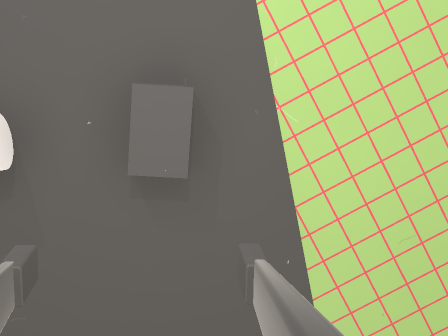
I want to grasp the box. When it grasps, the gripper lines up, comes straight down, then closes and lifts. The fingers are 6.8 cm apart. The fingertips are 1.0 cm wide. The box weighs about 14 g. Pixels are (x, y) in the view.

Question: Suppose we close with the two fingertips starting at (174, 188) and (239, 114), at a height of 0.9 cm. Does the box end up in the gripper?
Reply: No.
